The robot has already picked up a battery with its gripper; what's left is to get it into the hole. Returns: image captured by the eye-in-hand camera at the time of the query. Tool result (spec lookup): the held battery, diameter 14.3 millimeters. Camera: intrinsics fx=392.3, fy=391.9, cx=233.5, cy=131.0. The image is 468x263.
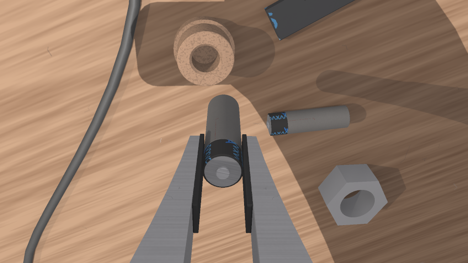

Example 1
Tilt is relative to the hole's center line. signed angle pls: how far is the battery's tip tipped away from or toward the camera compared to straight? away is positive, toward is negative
+2°
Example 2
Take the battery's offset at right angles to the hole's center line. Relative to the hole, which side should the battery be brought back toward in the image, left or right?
Left
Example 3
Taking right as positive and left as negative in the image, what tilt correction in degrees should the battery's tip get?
-5°
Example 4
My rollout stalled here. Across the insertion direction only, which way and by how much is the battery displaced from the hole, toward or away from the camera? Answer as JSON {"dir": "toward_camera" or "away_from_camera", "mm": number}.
{"dir": "away_from_camera", "mm": 11}
